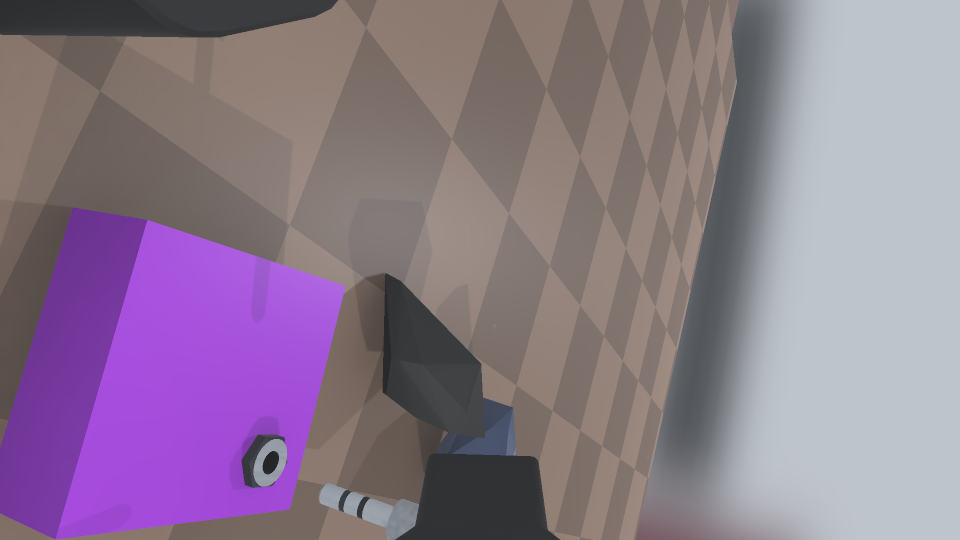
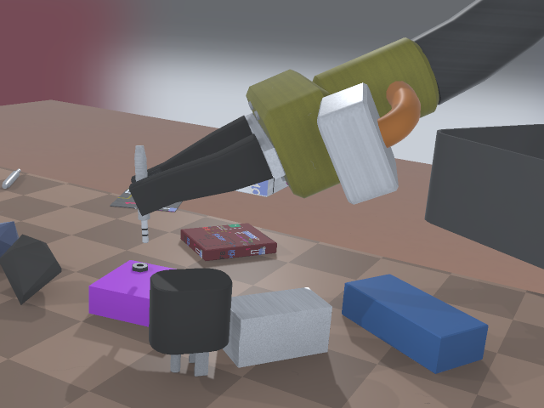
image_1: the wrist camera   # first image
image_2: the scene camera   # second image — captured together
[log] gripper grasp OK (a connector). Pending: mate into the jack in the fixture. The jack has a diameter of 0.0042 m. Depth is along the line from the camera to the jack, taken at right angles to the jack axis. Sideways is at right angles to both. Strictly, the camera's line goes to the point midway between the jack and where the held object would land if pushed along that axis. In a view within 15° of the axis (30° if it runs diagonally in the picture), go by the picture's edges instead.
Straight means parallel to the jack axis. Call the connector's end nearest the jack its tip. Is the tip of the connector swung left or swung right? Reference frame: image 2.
It's swung right.
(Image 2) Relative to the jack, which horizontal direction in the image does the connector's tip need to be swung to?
Left
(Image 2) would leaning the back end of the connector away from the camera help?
no
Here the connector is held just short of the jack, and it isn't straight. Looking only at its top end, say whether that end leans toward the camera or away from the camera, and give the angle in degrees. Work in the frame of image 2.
Away from the camera, 5.1°
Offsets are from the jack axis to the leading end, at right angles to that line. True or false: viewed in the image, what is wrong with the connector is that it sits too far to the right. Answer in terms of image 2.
True
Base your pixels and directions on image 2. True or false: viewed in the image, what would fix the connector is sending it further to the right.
False
